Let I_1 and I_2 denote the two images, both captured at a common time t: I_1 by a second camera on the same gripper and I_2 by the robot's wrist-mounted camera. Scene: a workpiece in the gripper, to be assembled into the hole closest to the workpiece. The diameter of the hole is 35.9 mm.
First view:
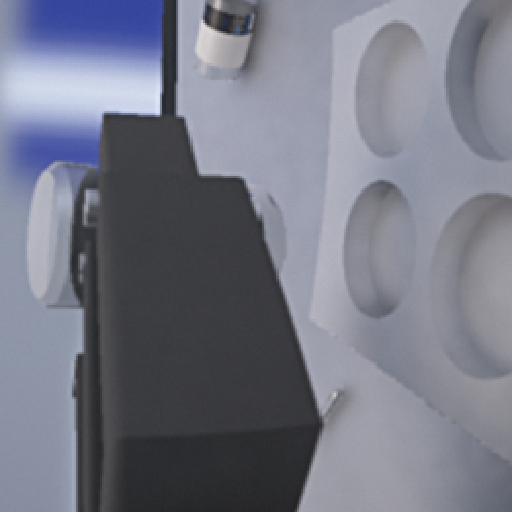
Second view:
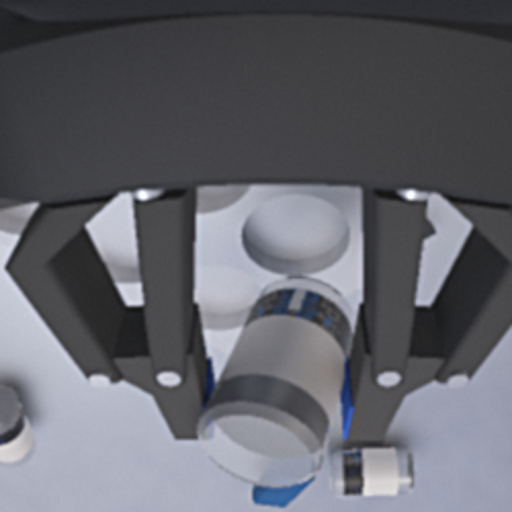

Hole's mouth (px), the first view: (376,249)
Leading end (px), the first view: (252,247)
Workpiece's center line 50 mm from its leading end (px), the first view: (48,234)
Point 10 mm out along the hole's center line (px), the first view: (343,248)
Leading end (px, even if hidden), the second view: (305,315)
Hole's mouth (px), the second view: (295,238)
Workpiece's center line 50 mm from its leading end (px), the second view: (258,448)
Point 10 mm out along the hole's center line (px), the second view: (296,257)
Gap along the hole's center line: 34.4 mm
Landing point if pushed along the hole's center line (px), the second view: (302,239)
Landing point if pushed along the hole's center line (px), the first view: (371,251)
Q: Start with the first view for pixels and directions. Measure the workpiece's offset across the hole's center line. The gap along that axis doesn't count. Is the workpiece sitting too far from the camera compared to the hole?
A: Yes
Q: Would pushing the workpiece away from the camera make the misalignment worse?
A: Yes
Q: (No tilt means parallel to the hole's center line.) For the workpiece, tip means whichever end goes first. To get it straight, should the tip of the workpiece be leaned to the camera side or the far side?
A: Lean it 17.5° to the camera side.
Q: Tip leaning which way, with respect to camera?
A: Away from the camera.
